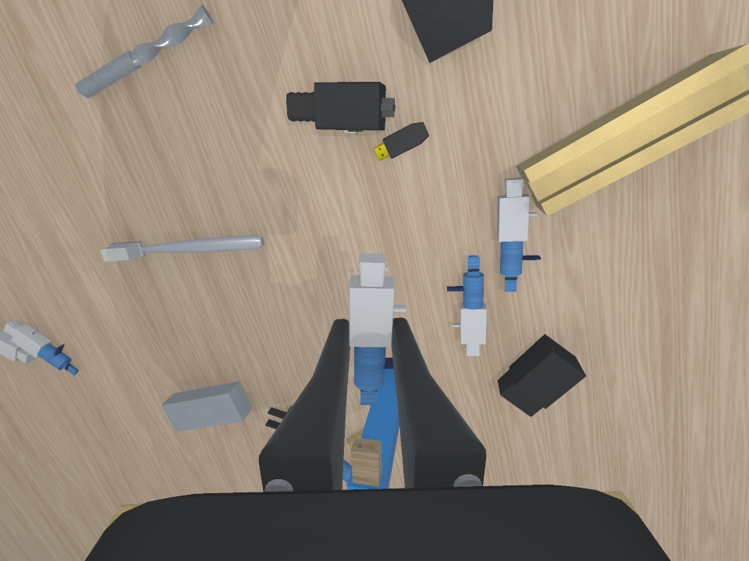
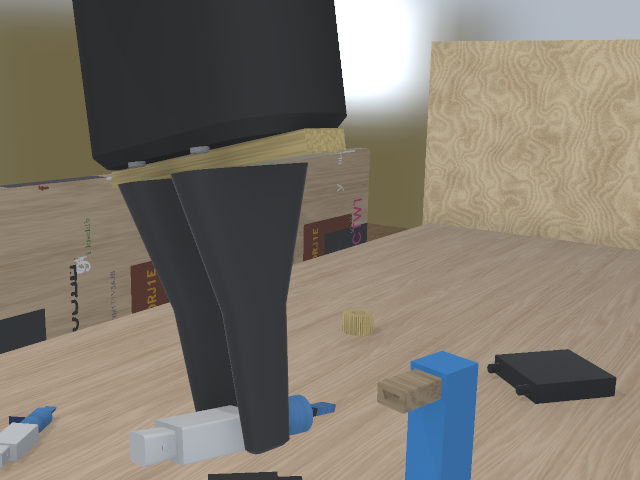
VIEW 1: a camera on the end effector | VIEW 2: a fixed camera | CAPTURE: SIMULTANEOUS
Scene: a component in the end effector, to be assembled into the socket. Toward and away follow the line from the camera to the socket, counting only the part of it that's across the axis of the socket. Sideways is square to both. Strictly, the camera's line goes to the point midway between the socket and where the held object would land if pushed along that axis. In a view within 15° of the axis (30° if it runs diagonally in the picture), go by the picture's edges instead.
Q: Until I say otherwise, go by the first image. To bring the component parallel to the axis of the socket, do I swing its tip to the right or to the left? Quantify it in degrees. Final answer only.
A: 2.2 deg right
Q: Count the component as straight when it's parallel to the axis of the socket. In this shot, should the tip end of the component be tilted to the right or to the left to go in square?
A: It should be tilted to the right.
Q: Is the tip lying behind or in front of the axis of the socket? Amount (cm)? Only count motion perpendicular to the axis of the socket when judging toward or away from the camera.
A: 0.4 cm in front
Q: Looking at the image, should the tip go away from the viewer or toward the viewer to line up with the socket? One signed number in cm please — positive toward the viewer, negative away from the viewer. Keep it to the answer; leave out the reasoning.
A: -0.4
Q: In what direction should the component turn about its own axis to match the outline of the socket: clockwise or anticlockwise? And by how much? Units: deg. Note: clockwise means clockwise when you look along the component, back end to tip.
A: 11.6 deg clockwise
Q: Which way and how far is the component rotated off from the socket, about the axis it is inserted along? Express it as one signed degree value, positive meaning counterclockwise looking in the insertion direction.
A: +11.6°
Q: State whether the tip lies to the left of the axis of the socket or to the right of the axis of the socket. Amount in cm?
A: 0.1 cm right
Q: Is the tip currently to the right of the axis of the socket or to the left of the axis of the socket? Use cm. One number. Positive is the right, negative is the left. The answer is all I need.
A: +0.1
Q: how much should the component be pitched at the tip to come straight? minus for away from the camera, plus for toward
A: +5.2°
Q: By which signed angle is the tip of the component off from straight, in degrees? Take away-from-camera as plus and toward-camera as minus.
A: +5.2°
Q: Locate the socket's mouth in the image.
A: [366, 445]
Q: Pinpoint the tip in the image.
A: [368, 403]
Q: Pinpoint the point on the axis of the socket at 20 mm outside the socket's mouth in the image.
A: [365, 410]
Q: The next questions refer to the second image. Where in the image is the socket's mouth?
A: [390, 397]
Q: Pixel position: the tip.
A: [329, 407]
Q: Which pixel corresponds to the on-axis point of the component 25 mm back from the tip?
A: [266, 420]
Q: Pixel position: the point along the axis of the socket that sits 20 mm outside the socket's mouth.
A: [349, 412]
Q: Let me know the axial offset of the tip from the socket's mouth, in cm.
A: 2.7
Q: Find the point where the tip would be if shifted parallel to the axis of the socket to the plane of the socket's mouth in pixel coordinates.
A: [386, 386]
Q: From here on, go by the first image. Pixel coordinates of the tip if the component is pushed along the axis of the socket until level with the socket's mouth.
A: [369, 451]
